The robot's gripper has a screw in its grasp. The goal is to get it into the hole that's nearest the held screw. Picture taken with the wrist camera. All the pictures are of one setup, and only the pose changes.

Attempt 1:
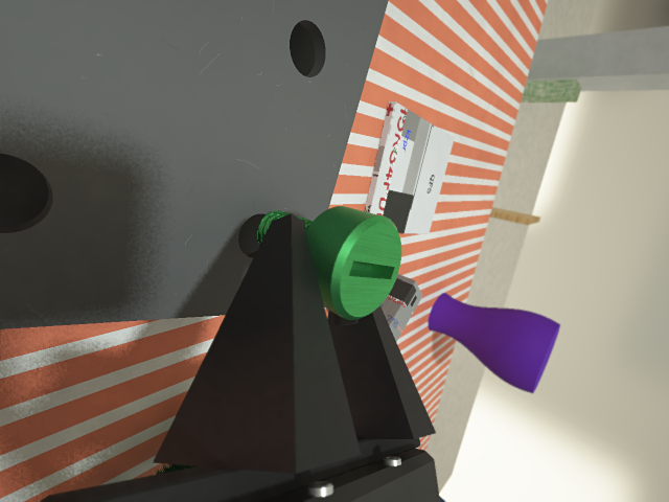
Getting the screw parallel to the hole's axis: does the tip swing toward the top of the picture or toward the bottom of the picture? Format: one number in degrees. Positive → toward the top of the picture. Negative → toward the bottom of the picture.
0

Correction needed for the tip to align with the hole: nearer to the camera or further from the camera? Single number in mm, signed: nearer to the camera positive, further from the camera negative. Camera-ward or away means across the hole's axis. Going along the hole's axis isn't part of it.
5.2

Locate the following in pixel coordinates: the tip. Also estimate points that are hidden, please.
(274,231)

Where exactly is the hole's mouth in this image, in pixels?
(258,236)

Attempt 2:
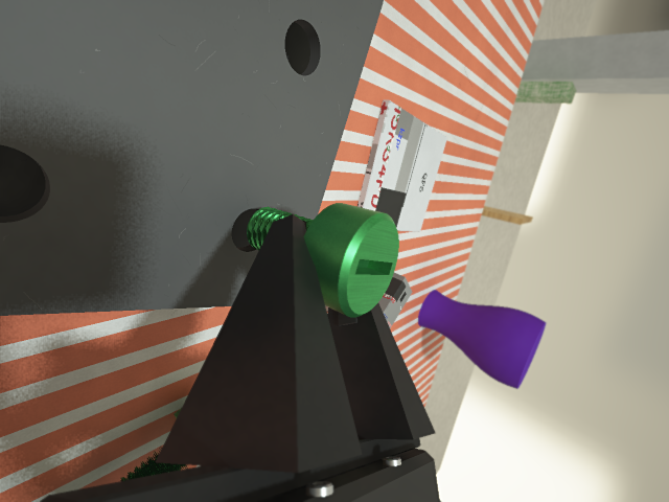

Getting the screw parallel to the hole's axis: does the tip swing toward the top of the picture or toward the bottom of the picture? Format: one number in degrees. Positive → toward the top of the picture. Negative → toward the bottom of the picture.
3

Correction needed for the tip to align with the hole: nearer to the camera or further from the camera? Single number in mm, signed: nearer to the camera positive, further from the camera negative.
0.2

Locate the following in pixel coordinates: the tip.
(263,228)

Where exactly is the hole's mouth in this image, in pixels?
(251,230)

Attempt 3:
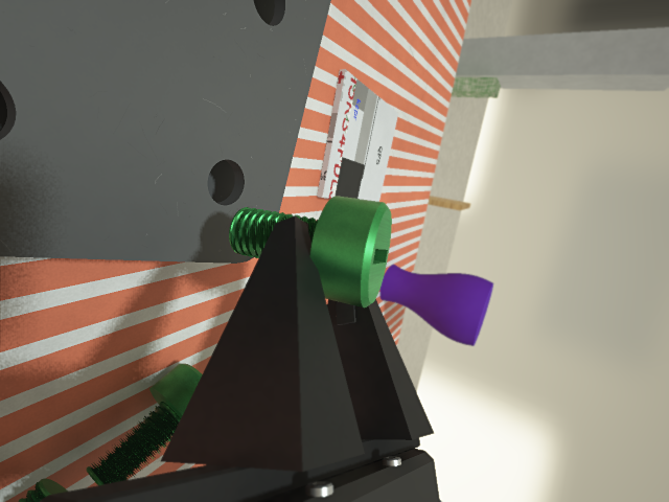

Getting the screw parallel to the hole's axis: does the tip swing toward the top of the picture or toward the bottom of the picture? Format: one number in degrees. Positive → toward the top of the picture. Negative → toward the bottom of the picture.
6

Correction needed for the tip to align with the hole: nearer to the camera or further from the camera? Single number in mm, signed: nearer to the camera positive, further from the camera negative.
-3.2

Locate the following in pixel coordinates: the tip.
(242,230)

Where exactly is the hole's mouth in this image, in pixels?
(227,182)

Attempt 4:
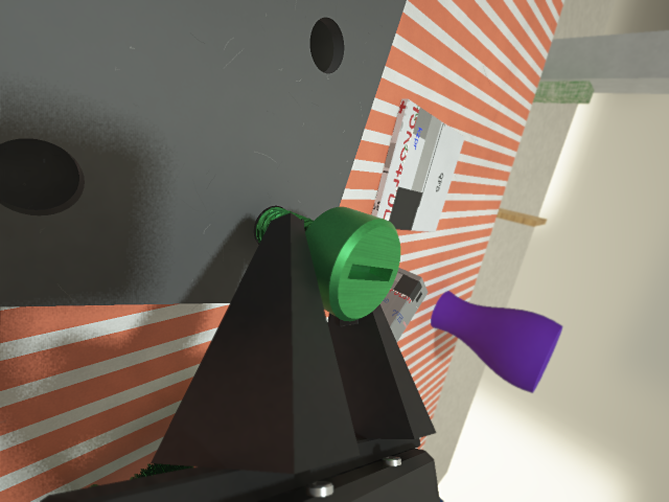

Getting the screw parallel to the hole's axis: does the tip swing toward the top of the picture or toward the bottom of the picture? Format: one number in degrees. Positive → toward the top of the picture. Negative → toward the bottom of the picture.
0

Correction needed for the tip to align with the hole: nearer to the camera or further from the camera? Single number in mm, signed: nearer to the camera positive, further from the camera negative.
0.0

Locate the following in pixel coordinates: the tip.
(273,227)

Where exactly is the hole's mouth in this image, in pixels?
(272,227)
